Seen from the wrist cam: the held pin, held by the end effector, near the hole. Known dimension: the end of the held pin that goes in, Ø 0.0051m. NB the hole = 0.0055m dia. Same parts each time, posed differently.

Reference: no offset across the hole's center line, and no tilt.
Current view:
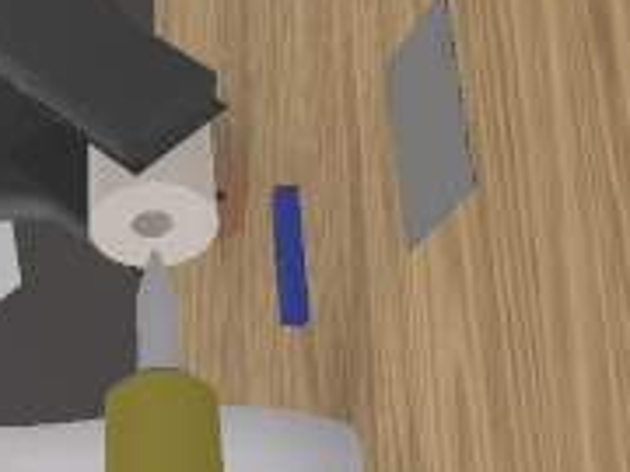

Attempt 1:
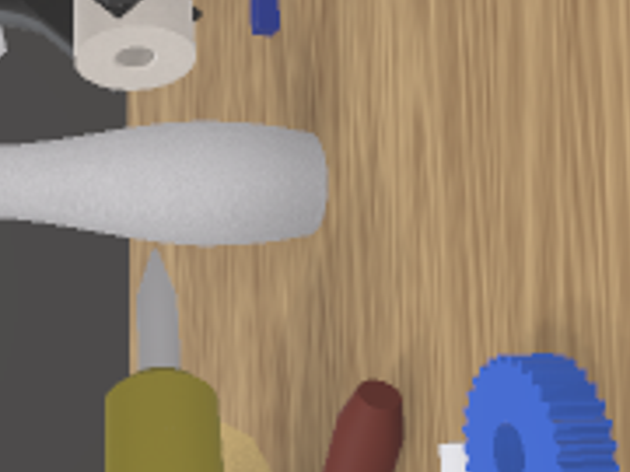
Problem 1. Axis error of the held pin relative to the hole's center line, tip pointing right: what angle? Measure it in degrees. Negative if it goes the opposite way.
1
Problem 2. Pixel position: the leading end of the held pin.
(154, 250)
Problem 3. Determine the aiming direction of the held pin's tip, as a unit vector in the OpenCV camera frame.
[-0.03, -0.70, 0.71]

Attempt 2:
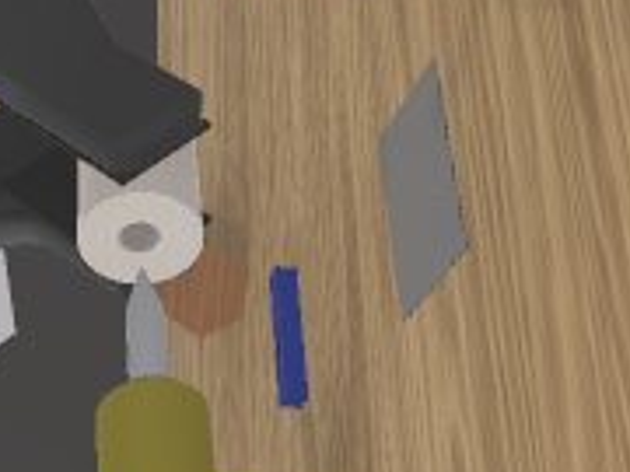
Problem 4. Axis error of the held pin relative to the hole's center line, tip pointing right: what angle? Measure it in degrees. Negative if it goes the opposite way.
-2
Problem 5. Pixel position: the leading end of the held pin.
(141, 269)
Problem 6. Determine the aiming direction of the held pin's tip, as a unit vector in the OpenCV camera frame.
[-0.06, -0.65, 0.76]

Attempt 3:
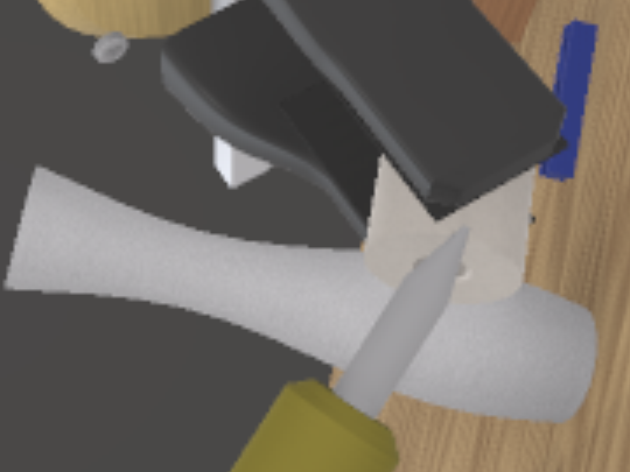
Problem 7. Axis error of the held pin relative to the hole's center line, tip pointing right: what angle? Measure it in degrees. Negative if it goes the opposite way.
24
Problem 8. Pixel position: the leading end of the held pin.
(466, 227)
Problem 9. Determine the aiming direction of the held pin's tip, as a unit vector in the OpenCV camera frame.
[0.55, -0.83, 0.05]

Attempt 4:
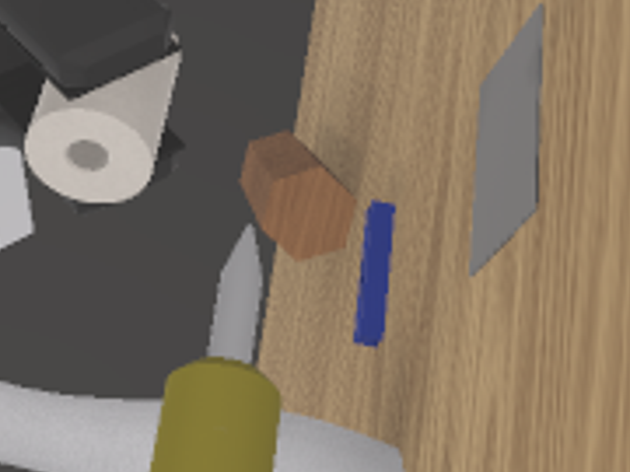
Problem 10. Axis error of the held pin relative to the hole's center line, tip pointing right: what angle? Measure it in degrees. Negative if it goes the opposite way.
-1
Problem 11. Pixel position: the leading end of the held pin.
(249, 226)
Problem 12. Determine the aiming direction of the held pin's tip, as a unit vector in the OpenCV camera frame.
[0.18, -0.77, 0.61]

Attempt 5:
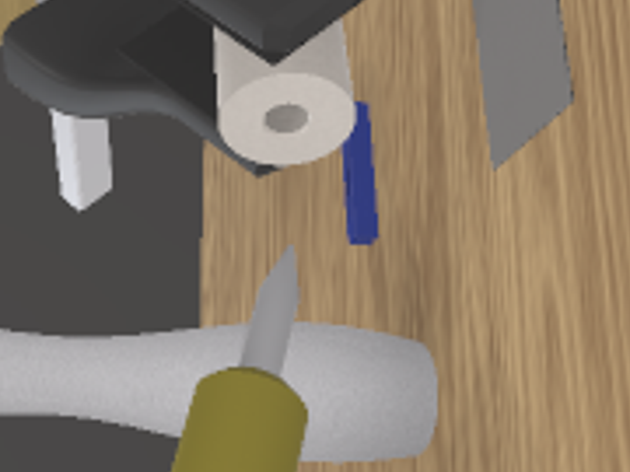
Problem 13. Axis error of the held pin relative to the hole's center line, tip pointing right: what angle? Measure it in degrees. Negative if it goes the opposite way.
16
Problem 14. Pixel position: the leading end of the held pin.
(291, 246)
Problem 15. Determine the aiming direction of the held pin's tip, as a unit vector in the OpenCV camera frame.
[0.27, -0.72, 0.64]

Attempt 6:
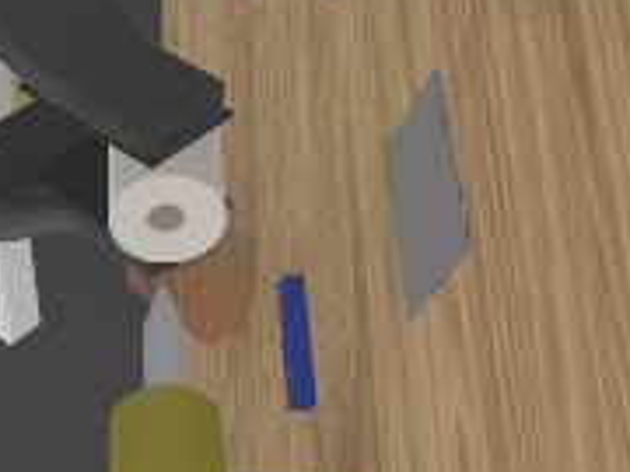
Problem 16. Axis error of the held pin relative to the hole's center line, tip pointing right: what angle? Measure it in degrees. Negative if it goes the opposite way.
1
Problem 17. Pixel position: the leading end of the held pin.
(162, 286)
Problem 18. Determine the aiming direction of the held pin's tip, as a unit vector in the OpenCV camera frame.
[-0.01, -0.60, 0.80]

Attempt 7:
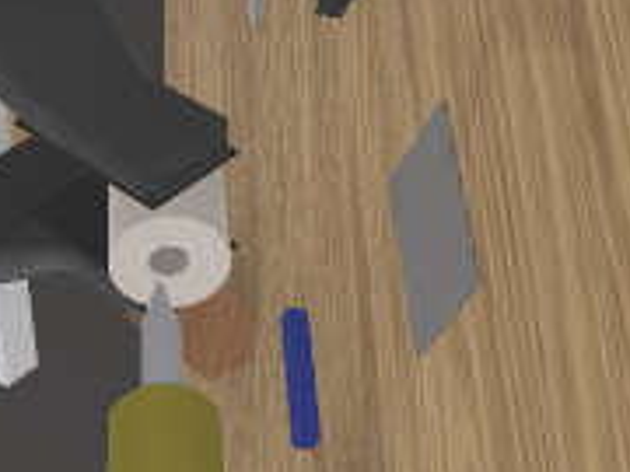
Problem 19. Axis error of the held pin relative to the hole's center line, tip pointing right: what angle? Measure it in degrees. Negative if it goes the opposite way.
0
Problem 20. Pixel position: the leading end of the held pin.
(159, 284)
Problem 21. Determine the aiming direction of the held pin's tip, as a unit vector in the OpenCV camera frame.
[-0.02, -0.60, 0.80]
